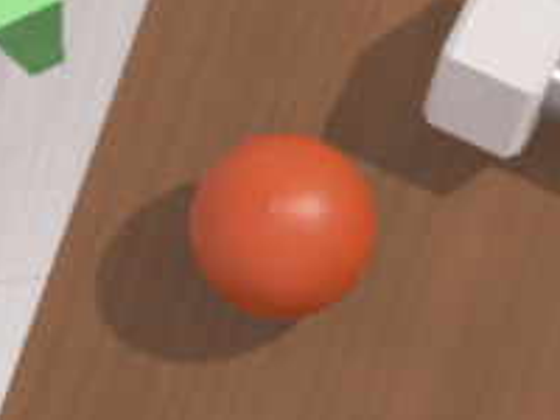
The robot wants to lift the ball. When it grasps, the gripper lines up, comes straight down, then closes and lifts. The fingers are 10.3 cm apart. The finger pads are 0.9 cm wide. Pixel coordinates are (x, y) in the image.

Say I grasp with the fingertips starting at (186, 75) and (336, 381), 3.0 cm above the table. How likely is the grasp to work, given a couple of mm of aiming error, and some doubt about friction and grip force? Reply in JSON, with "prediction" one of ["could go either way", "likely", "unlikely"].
{"prediction": "likely"}
